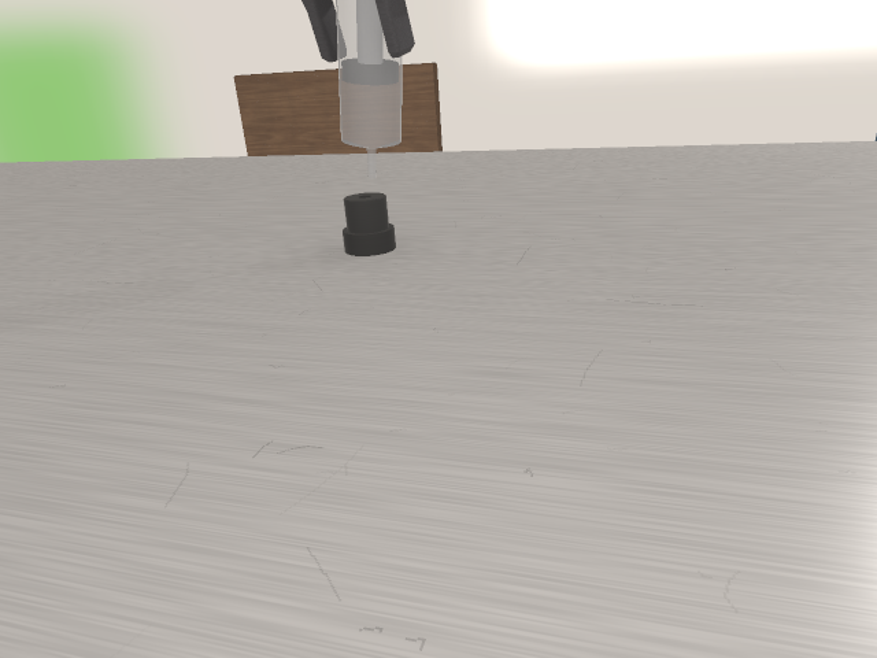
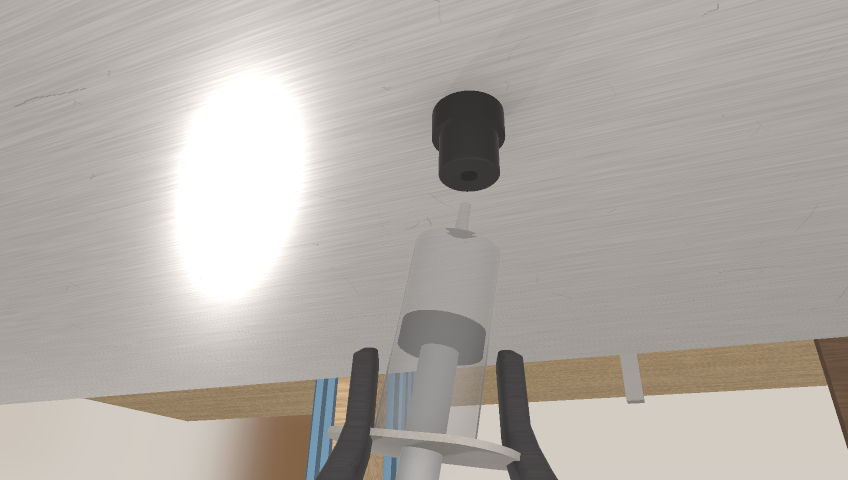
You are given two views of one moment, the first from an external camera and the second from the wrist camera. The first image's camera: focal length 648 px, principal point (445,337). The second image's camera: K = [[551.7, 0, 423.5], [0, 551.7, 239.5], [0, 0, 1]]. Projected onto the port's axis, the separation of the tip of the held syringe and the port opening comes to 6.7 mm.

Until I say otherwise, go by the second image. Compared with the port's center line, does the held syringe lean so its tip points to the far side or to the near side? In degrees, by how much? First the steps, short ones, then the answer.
If it were straight, the held syringe would be seen about 59° from end-on
It's seen about 57° from end-on
Its rear end leans 59 - 57 = 2° to the near side, so its tip points to the far side
=> Far side, 2°
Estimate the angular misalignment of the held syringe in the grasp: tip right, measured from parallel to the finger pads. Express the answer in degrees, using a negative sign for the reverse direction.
9
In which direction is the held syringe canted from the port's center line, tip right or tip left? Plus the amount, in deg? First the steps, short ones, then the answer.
Tip at (465,205)
50 mm back along its center line: (434,382)
If it were straight, that would be at (468,388)
The difference has a component of 34.2 px left
At about 4.28 px/mm, that's 34.2 / 4.28 = 8.0 mm
Its rear end leans asin(8.0 / 50) = 9° that way, so its tip points right
=> Right, 9°
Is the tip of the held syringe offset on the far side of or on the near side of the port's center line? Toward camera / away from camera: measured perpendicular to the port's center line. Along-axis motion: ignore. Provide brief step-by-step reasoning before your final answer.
The second image: tip at (465,205), port at (469,176)
The first image: tip at (372,177), port at (364,196)
Let g be the gap along the axis, d the offset away from the second image's camera, and s the offset to the right in the second image
s ≈ -1.2 mm
In the second image it looks 7.9 mm out along the axis: 0.83 g + 0.56 d = 7.9
In the first image it looks 3.6 mm across the axis (right is positive): 0.66 d - 0.75 s = 3.6
Solving: g = 6.8 mm, d = 4.1 mm
=> Far side
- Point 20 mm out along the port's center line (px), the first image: (359,144)
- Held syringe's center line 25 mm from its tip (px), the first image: (371,111)
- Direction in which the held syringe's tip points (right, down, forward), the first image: [-0.04, 0.86, 0.51]
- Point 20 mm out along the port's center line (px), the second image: (470,240)
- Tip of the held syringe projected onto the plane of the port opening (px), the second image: (465,184)
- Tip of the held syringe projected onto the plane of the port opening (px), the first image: (373,194)
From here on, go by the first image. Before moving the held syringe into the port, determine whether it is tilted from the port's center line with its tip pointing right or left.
Left
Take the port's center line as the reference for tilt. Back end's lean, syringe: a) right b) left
a
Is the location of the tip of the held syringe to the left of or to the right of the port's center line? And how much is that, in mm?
Right, 3.6 mm
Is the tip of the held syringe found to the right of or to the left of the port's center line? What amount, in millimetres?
Right, 3.6 mm
